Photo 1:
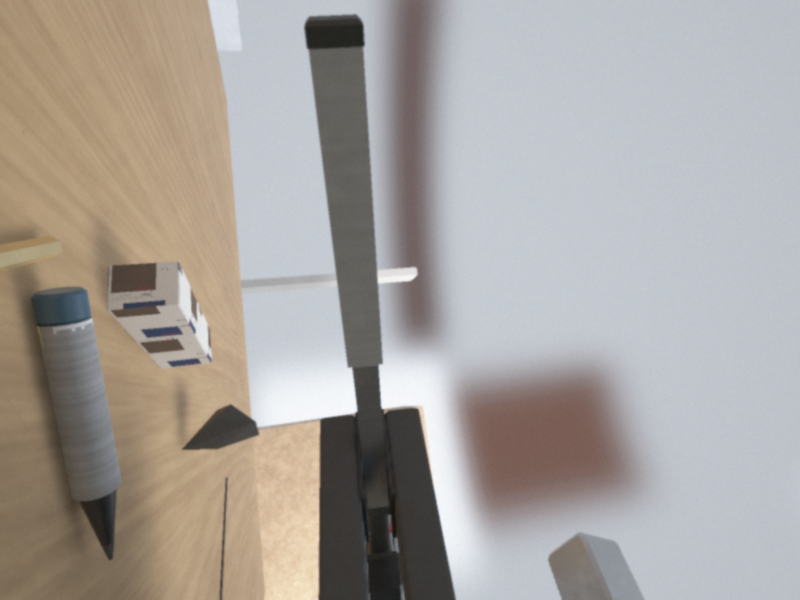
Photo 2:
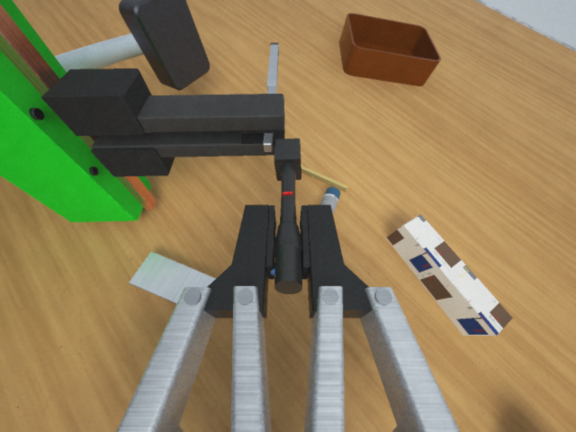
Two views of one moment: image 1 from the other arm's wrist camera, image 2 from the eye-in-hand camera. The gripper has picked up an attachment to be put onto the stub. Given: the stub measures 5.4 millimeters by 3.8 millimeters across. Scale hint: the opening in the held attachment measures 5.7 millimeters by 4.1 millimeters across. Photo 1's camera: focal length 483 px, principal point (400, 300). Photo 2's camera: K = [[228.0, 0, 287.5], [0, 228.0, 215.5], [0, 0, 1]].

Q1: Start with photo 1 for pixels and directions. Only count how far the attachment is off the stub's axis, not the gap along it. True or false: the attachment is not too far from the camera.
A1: False
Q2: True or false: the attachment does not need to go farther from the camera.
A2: True
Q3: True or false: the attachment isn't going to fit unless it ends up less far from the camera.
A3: True
